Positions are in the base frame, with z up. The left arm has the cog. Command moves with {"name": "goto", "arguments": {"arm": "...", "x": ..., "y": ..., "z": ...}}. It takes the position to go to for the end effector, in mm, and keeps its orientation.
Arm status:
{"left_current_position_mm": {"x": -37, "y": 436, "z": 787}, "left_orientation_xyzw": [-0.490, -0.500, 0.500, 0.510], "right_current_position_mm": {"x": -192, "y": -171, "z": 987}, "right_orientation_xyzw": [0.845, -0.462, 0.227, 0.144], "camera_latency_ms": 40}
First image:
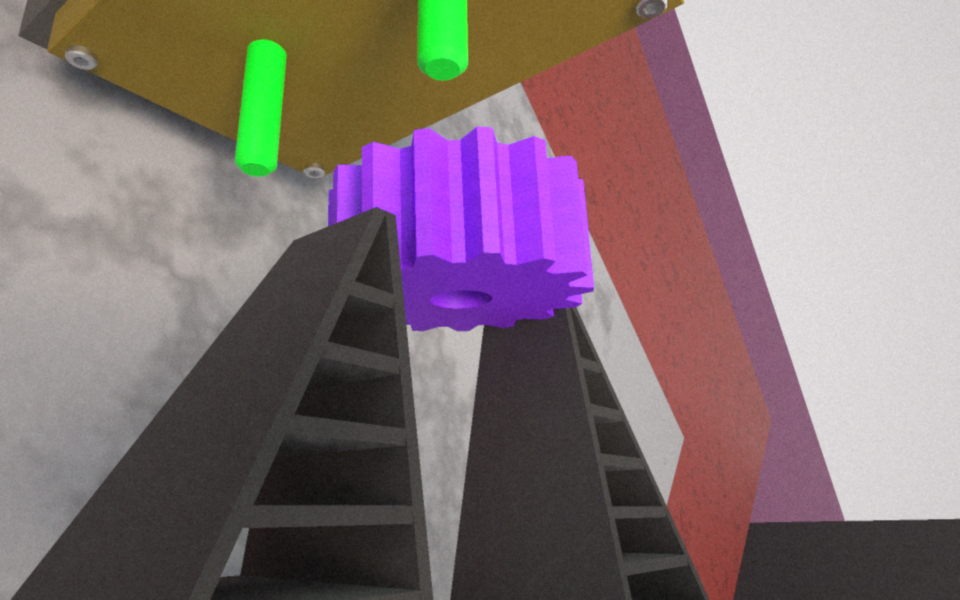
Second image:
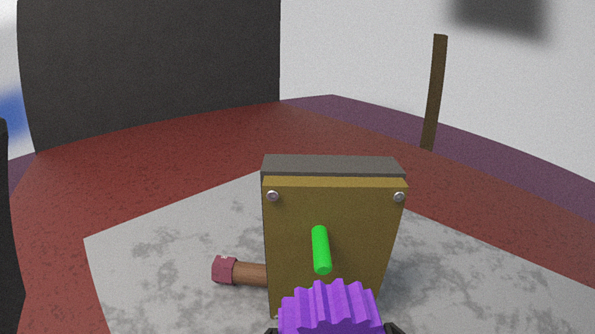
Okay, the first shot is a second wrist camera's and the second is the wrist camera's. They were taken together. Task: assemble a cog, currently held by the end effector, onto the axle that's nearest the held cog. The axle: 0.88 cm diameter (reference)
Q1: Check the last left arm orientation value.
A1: [-0.490, -0.500, 0.500, 0.510]
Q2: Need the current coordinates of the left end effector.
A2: {"x": -37, "y": 436, "z": 787}
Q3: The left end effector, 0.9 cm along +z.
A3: {"name": "goto", "arguments": {"arm": "left", "x": -37, "y": 436, "z": 796}}
